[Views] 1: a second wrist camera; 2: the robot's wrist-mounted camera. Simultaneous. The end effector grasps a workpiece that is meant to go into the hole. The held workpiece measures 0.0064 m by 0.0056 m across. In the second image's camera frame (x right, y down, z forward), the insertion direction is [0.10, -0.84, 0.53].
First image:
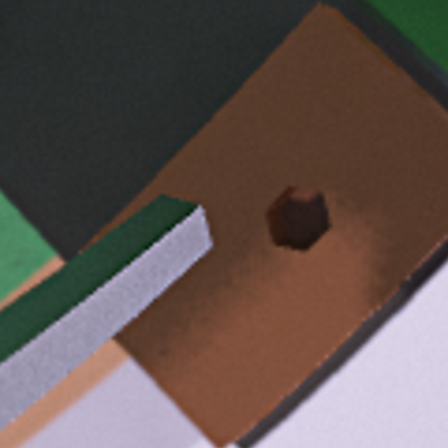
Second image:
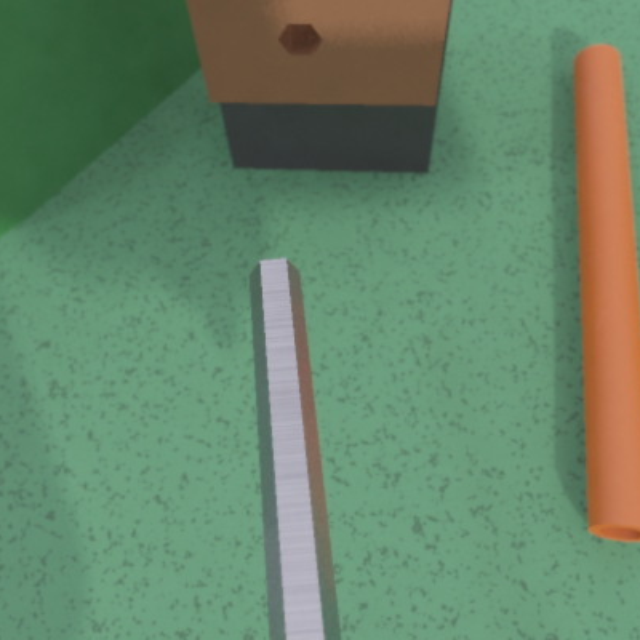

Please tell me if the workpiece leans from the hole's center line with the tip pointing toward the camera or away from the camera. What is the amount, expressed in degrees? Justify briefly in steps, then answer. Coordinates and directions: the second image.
If it were straight, the workpiece would be seen about 59° from end-on
It's seen about 52° from end-on
Its rear end leans 59 - 52 = 7° toward the camera, so its tip points away from the camera
Answer: away, 7°

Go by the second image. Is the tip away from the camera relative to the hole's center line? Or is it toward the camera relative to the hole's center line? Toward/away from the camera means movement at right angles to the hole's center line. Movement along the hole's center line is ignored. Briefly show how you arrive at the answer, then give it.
Tip at (274, 271), hole at (300, 40)
Gap along the axis ≈ 40.6 mm
Pushed straight in, it lands at (301, 49)
Its miss has a component of 9.5 px away from the camera
Scale that way ≈ 5.01 px/mm
Offset = 9.5 / 5.01 = 1.9 mm
Answer: away

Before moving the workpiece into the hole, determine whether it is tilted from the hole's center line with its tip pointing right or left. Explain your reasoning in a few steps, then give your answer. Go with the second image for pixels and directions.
Tip at (274, 271)
30 mm back along its center line: (294, 505)
If it were straight, that would be at (244, 516)
The difference has a component of 46.7 px right
At about 9.77 px/mm, that's 46.7 / 9.77 = 4.8 mm
Its rear end leans asin(4.8 / 30) = 9° that way, so its tip points left
Answer: left
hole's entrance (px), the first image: (297, 219)
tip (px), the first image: (173, 232)
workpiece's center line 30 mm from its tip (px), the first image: (5, 365)
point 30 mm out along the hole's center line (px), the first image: (224, 240)
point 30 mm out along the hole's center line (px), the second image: (281, 195)
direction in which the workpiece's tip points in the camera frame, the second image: [-0.07, -0.77, 0.63]
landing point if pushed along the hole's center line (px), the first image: (284, 205)

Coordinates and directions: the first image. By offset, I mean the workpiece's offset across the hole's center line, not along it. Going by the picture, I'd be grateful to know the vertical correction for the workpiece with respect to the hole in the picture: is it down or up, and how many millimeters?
Down, 1.5 mm

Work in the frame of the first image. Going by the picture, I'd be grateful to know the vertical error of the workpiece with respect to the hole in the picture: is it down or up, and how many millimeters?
Up, 1.5 mm
